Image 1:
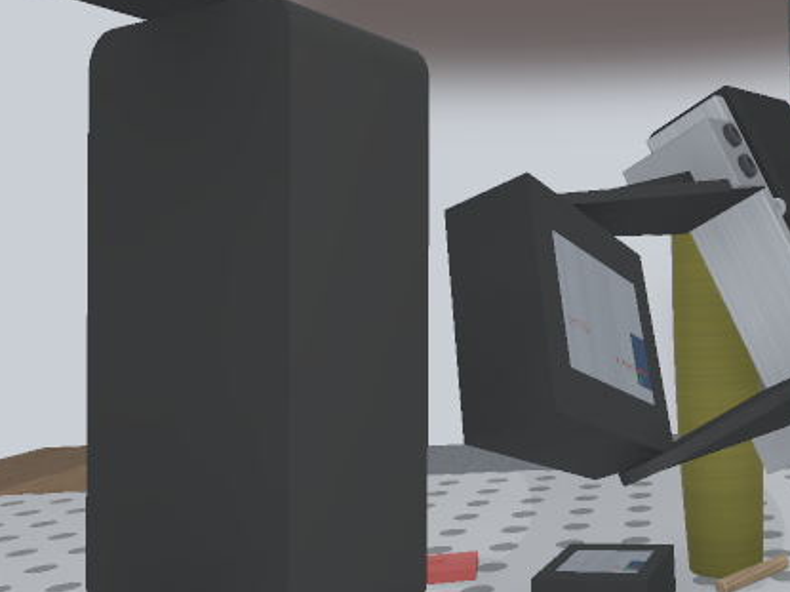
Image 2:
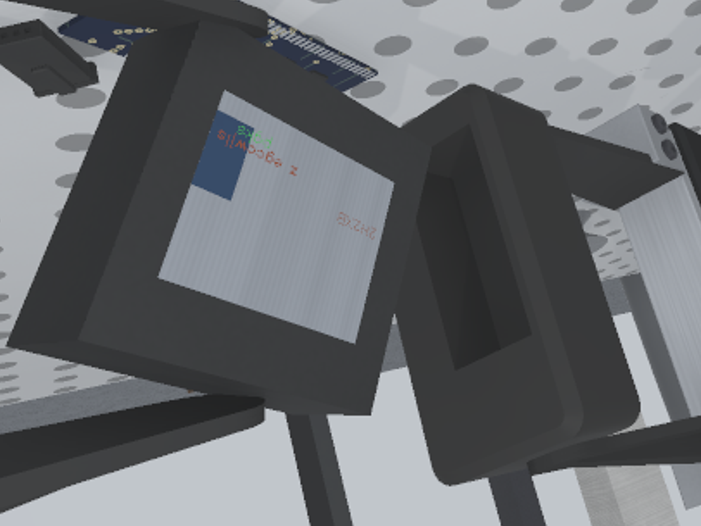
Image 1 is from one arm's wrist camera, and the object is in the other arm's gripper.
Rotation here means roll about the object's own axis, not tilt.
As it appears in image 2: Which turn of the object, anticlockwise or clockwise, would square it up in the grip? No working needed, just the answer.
Clockwise
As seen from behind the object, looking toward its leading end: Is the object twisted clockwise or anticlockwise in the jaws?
Anticlockwise
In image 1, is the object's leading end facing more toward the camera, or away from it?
Toward
